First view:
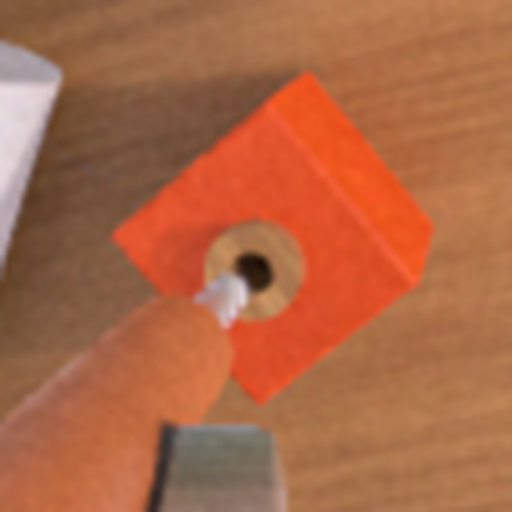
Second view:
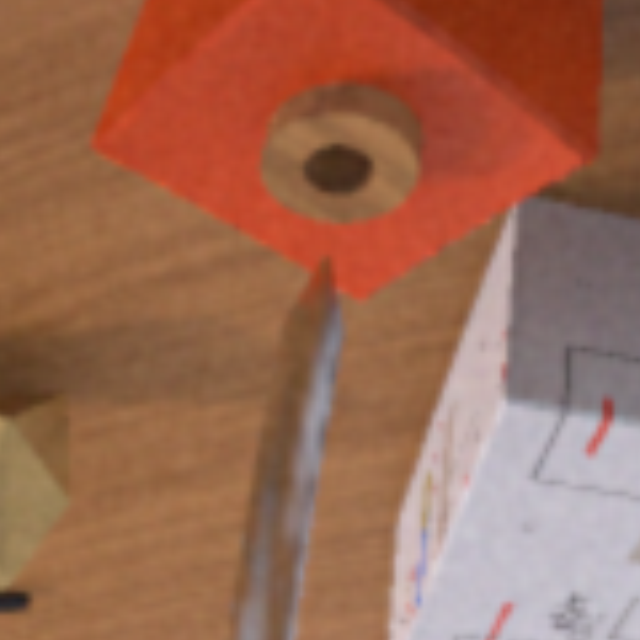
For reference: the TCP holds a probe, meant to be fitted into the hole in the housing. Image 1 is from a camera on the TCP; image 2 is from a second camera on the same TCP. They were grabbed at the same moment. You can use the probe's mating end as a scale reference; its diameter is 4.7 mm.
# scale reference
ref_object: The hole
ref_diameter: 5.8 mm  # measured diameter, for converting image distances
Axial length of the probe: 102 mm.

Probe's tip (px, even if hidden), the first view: [236, 284]
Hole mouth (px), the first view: [251, 273]
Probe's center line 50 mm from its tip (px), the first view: [153, 376]
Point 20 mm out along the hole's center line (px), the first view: [218, 320]
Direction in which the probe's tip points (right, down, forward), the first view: [-0.07, -0.25, 0.97]
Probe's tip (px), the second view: [327, 258]
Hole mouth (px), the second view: [338, 170]
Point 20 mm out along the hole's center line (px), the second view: [307, 346]
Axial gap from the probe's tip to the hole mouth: 9 mm
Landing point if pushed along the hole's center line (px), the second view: [341, 180]
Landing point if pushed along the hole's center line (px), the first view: [250, 264]
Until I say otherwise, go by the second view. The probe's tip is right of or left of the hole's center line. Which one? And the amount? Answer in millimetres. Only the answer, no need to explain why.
0 mm
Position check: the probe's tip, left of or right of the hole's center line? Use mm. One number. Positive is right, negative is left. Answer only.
0
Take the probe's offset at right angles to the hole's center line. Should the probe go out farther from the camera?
No
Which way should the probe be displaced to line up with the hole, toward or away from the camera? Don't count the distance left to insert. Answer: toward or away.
toward
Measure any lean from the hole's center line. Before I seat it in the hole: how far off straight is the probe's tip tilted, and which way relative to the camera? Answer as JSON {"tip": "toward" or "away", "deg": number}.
{"tip": "toward", "deg": 8}
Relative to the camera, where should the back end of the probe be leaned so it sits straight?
Toward the camera
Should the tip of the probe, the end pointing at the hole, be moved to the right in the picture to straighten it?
No
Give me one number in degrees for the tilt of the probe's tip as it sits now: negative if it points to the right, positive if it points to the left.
-2°
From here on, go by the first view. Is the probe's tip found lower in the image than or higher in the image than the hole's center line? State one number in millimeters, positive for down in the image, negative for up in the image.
-1
